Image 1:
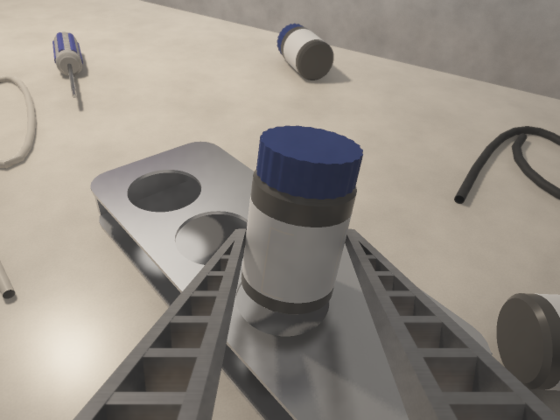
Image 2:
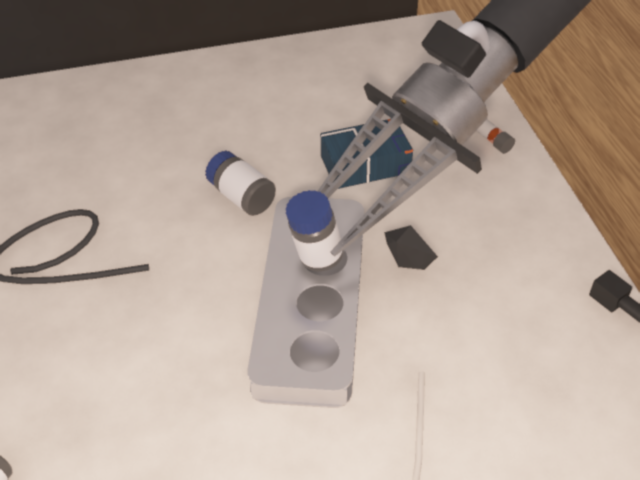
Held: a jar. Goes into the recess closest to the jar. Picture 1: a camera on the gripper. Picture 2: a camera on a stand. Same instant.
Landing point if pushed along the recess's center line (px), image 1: [285, 294]
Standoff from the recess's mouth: 4.6 mm
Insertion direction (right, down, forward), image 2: [0.02, 0.67, 0.74]
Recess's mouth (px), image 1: [283, 297]
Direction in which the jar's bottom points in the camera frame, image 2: [0.19, 0.62, 0.76]
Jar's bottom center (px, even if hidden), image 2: [322, 254]
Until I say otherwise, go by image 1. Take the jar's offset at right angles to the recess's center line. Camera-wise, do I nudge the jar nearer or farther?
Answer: nearer
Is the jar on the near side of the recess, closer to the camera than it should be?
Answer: No
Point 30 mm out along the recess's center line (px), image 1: [288, 241]
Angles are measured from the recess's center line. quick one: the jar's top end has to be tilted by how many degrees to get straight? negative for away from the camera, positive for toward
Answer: +10°
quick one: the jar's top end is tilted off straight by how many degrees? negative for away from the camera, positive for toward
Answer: -10°
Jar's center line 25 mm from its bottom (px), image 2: [316, 235]
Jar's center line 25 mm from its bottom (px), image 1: [295, 233]
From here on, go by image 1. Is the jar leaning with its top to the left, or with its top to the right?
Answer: Top to the right
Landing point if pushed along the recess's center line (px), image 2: [322, 258]
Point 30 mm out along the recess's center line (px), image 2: [324, 233]
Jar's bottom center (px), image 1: [286, 286]
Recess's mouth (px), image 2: [324, 258]
